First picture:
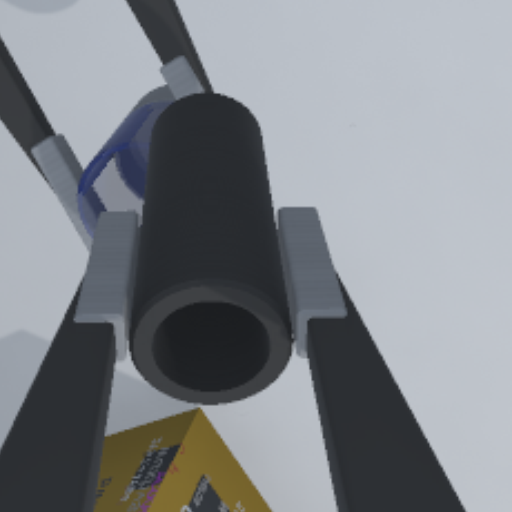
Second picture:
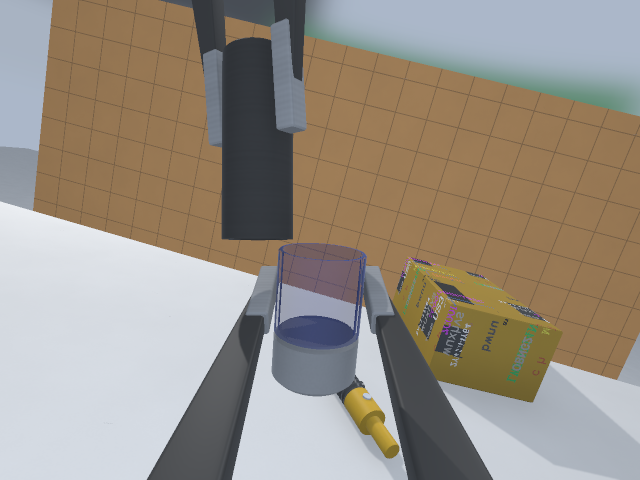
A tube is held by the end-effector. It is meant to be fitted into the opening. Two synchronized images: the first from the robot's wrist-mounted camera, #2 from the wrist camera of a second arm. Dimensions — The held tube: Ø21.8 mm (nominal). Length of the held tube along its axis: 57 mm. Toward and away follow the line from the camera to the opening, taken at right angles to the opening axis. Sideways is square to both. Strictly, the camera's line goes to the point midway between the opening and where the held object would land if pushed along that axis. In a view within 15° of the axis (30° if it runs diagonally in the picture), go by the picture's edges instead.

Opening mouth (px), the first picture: (143, 207)
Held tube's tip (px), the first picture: (206, 144)
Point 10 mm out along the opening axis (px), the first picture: (131, 228)
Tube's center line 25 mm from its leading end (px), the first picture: (208, 214)
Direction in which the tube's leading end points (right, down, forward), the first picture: [0.00, -0.48, 0.88]
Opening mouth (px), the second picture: (322, 251)
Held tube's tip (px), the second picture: (257, 239)
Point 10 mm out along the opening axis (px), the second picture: (325, 220)
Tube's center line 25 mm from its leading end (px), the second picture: (257, 158)
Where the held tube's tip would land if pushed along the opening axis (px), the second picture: (257, 249)
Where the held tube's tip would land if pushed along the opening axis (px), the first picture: (209, 137)

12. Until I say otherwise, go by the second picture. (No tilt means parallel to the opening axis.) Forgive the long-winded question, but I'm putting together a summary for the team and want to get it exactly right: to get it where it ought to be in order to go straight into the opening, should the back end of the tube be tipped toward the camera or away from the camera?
Toward

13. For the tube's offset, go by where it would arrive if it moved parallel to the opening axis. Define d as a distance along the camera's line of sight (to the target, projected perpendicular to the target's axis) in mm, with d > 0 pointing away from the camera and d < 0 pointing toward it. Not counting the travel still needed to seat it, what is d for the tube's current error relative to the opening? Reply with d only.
-4.7

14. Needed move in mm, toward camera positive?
-4.7 mm

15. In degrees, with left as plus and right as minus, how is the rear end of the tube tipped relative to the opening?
+3.8°

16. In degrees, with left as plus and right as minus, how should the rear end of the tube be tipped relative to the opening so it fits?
-3.8°

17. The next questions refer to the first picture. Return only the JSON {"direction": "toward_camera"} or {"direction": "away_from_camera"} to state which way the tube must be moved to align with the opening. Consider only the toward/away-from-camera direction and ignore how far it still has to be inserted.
{"direction": "away_from_camera"}

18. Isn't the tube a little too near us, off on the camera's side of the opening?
Yes

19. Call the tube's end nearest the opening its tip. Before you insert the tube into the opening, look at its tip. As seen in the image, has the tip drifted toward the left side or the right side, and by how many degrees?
The left side, 12.1 degrees

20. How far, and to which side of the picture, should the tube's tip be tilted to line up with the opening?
12.1° to the right
